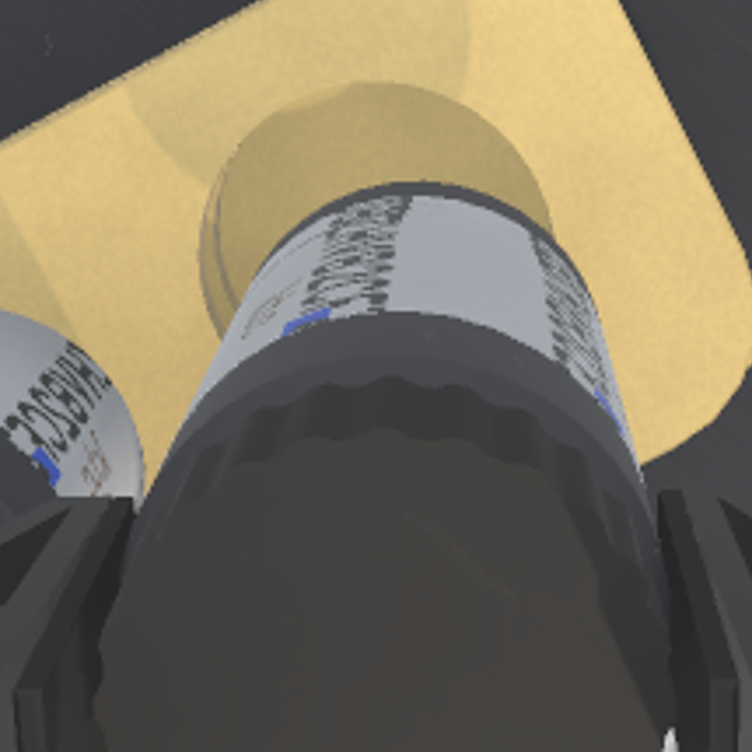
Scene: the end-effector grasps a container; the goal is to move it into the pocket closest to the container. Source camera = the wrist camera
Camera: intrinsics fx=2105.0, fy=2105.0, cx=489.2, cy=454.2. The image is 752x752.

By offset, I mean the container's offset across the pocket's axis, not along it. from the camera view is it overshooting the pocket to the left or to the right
to the right

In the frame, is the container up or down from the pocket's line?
It's down from the line in the frame.

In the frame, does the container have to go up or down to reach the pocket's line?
It has to go up in the frame.

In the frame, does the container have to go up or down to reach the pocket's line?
It has to go up in the frame.
